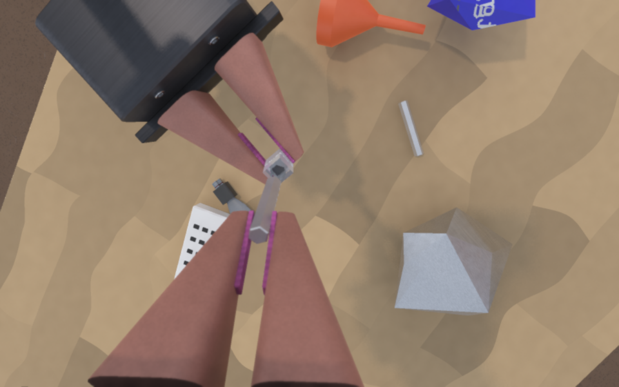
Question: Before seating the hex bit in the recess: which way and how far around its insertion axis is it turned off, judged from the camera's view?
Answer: clockwise 22°
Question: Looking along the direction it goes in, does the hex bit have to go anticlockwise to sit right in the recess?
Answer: Yes
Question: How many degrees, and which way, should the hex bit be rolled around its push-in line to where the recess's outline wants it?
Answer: 22° counterclockwise.
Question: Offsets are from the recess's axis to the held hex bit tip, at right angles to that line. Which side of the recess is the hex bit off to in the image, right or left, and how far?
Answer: Left, 1.2 mm
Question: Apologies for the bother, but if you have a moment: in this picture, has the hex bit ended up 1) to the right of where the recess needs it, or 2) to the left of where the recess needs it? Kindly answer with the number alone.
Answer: 2
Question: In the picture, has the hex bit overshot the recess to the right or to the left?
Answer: It has overshot to the left.
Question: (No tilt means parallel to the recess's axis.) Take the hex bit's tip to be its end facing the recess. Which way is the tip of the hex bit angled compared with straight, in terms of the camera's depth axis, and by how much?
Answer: Toward the camera, 5°
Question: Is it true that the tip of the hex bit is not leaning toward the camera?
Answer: No
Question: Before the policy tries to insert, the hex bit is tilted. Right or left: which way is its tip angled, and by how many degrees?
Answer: Right, 3 degrees
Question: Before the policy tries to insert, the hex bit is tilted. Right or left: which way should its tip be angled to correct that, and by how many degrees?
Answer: Left, 3 degrees
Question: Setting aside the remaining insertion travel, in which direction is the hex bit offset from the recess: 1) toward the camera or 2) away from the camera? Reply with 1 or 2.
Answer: 2
